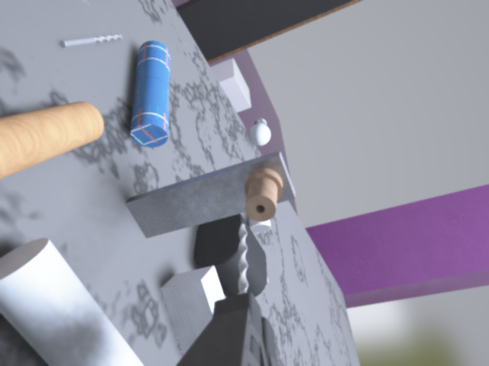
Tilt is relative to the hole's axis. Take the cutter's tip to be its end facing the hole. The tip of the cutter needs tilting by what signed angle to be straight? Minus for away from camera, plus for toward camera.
-4°
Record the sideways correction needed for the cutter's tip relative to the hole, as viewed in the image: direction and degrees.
Right, 8°
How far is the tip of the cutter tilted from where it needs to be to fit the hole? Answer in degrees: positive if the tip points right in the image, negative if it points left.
-8°
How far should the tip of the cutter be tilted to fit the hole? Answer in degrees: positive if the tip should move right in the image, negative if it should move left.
+8°
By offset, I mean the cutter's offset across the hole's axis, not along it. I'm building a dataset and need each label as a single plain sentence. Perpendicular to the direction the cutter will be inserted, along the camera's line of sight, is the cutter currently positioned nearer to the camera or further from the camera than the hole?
It is positioned further from the camera.
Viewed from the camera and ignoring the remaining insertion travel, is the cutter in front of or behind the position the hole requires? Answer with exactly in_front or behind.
behind
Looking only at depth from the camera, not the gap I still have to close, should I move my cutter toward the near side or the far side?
Toward the near side.
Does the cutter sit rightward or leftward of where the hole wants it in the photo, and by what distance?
Leftward, 5.2 mm
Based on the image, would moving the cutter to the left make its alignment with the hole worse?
Yes
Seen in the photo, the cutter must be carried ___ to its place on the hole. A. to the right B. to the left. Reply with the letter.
A
